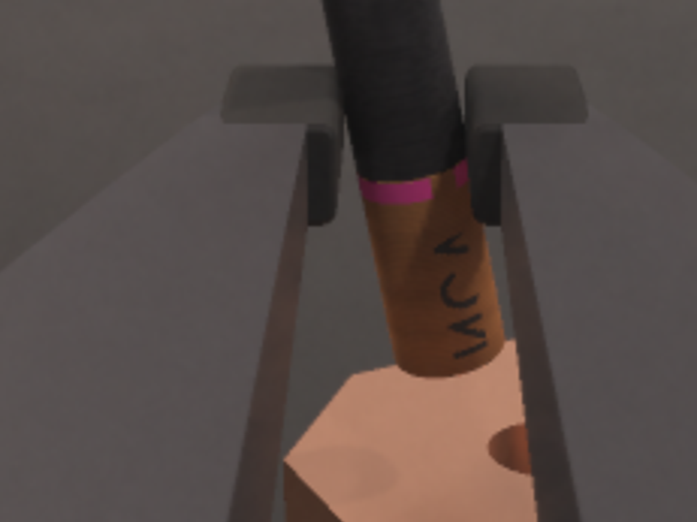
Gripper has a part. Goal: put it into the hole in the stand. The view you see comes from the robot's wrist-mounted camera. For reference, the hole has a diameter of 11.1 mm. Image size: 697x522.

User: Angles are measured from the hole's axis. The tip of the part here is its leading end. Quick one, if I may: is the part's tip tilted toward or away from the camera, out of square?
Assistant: Away

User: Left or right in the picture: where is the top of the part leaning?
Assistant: Left

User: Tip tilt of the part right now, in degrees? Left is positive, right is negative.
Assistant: -10°

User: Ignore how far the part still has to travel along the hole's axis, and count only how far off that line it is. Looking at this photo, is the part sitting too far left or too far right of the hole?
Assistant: It's sitting too far left.

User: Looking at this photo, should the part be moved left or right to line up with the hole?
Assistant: It should be moved right.
